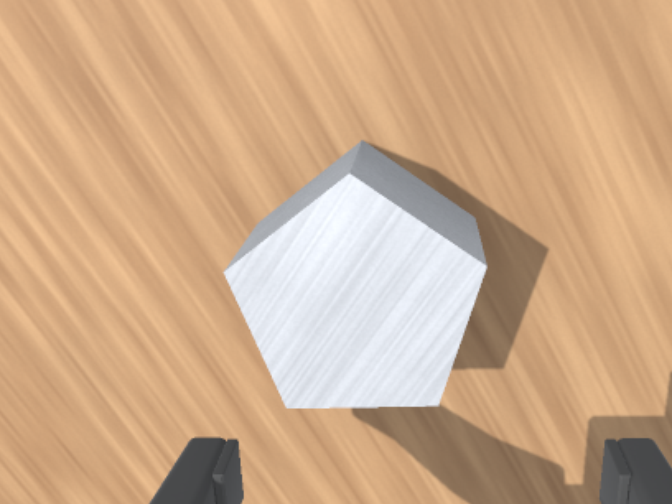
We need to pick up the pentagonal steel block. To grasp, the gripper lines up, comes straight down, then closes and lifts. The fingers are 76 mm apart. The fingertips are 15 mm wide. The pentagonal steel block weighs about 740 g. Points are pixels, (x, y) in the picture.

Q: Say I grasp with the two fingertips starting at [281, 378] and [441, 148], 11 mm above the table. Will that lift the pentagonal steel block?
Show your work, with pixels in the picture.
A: Way in: clear.
The fingers overlap it by 31 mm from their tips.
Width at the pads: 54 mm
Once gripped, the pads press on it head-on.
Weight: about 740 g
Center of mass: [362, 279], 3 mm horizontally from the middle of where it's gripped
The pads can hold that.
Answer: Yes.
